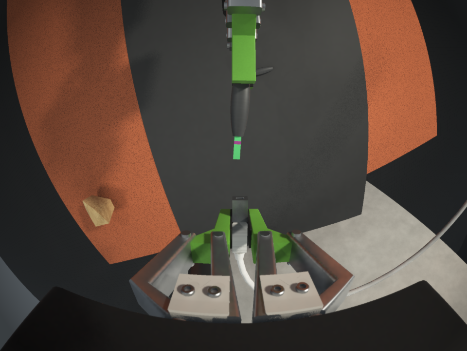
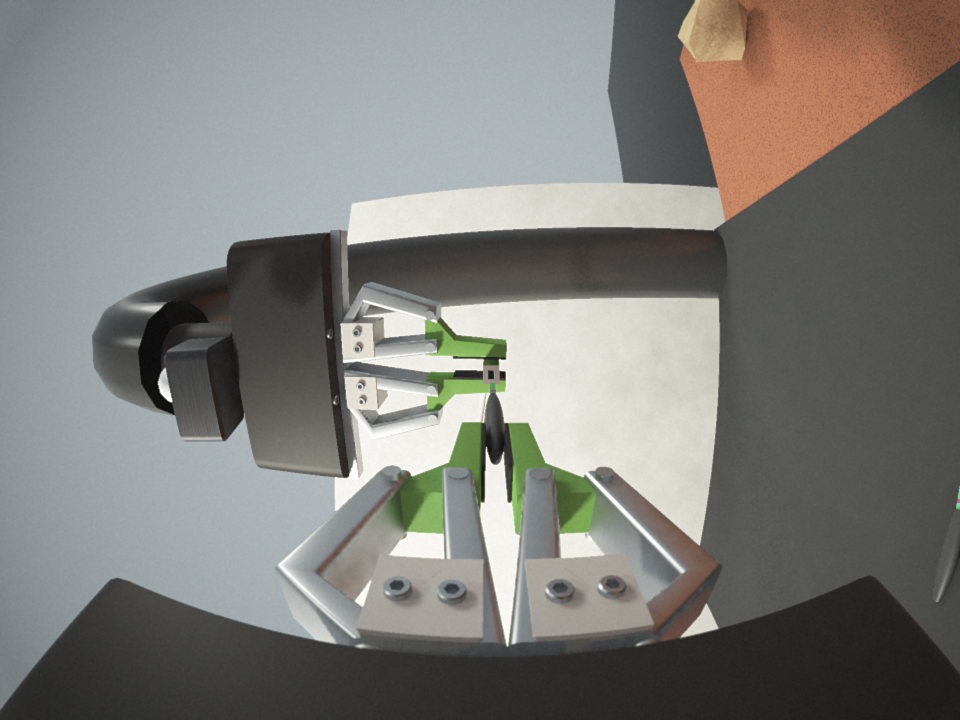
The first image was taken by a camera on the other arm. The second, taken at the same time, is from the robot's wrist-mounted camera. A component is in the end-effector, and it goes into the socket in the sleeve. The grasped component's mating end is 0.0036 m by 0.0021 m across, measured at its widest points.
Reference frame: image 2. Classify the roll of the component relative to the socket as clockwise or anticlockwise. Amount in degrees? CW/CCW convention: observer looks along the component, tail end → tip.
Can't tell exactly from this view: probably between 24 deg clockwise and 7 deg anticlockwise. I'd look again from closer, or from another side.
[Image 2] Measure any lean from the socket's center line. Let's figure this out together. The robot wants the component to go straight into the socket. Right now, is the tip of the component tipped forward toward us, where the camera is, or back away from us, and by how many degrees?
Forward toward us, 4 degrees.
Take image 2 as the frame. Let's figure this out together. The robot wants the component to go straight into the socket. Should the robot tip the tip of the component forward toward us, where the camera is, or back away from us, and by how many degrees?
Back away from us, 4 degrees.
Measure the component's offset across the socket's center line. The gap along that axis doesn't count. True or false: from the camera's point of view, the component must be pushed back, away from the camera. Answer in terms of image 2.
True
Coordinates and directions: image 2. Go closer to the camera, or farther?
Farther.
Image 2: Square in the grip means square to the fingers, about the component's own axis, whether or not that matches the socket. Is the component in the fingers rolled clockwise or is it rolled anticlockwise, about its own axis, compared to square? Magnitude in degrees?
Hard to tell from this view: probably between 7 deg clockwise and 24 deg anticlockwise. I'd look again from closer, or from another side.
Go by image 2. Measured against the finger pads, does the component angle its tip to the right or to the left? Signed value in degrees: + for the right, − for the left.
0
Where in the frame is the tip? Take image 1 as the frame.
[236, 159]
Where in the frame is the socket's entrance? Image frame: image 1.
[240, 198]
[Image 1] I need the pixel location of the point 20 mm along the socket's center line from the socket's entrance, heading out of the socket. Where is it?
[240, 163]
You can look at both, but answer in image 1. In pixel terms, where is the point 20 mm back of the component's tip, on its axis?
[238, 122]
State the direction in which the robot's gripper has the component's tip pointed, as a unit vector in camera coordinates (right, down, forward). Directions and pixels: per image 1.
[-0.07, 0.97, 0.21]
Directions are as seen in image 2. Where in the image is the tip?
[492, 386]
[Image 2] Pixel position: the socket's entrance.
[491, 374]
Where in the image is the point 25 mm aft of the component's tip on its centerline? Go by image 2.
[493, 414]
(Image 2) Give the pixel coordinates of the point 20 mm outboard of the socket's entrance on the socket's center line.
[492, 389]
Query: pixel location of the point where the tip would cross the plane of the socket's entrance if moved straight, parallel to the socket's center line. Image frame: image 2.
[491, 370]
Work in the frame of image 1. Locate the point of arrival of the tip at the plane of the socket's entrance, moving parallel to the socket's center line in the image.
[236, 198]
